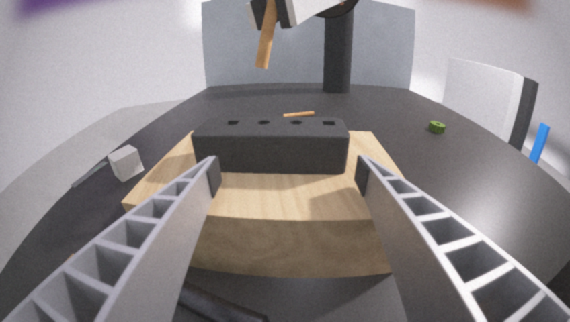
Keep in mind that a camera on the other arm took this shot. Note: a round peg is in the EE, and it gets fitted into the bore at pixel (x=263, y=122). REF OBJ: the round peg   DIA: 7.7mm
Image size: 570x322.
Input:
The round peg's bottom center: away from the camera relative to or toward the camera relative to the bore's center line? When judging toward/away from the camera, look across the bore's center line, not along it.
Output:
Away
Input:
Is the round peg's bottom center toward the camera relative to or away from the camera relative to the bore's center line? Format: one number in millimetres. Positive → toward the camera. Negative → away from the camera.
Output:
-12.2
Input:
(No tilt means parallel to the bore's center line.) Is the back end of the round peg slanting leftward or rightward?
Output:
It slants rightward.
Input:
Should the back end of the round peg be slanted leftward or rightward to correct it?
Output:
It should be slanted leftward.
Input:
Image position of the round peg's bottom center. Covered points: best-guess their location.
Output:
x=260, y=67
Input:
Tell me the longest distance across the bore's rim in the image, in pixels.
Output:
13 px
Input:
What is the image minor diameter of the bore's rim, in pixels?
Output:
4 px
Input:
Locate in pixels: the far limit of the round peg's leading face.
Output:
x=260, y=67
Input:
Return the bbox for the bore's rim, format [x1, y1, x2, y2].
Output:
[256, 120, 269, 124]
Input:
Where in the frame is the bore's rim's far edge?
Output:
x=263, y=120
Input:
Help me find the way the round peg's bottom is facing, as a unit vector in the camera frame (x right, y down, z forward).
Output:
[-0.19, 0.89, 0.41]
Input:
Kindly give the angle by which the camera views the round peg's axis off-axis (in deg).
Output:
88°
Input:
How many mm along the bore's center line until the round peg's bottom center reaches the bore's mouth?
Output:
31.9 mm
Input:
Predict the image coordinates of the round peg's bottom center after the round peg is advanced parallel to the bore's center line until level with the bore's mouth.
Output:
x=263, y=116
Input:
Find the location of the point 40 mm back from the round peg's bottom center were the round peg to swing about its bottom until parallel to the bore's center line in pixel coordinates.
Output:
x=259, y=4
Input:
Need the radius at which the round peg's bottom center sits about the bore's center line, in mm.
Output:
12.2 mm
